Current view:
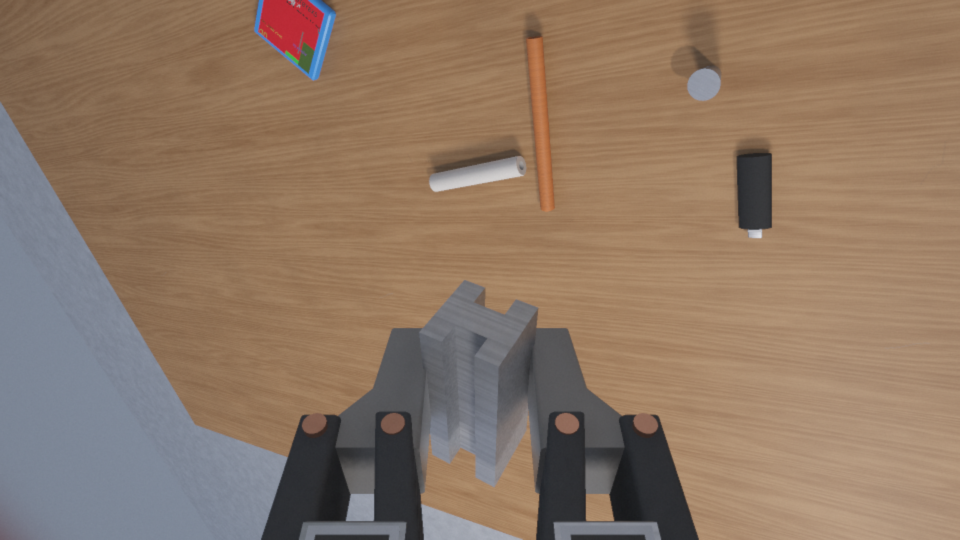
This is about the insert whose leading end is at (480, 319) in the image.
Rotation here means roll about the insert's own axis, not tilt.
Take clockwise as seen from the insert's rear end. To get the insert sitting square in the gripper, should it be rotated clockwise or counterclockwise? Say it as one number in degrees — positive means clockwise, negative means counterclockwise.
29.1

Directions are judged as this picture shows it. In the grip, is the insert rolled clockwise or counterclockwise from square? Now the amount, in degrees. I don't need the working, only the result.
clockwise, 29.1 deg

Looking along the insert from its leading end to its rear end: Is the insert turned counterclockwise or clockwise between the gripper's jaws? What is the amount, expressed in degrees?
clockwise, 29.1 deg

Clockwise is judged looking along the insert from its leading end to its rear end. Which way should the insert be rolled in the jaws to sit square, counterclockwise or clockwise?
counterclockwise
